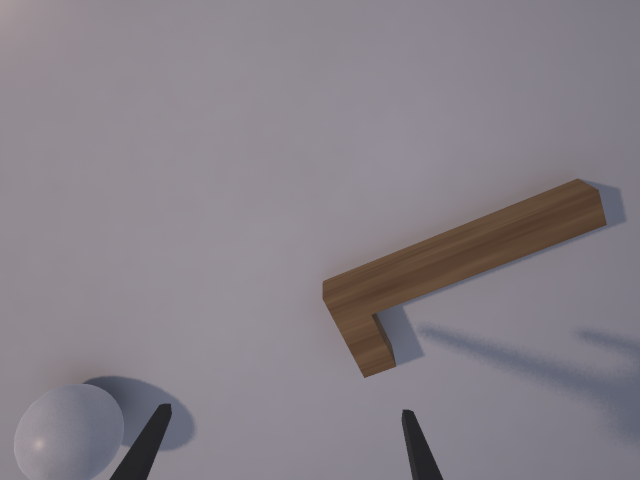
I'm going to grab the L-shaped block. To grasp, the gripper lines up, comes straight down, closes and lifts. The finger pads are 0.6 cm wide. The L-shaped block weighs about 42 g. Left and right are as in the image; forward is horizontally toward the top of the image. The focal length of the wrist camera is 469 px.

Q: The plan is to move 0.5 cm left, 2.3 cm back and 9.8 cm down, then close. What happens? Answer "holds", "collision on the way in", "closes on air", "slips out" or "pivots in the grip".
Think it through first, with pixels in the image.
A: Open fingertips: (220, 313) and (364, 317)
Their height above the table: 0.9 cm
Way in: a finger hits the L-shaped block at (365, 324).
Answer: collision on the way in
